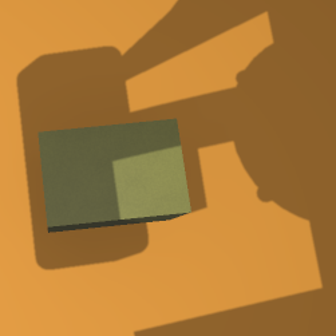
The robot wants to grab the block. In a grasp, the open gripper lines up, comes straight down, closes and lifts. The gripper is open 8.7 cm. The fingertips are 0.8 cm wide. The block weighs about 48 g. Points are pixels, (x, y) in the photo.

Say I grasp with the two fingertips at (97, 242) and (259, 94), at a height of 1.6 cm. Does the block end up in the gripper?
No.
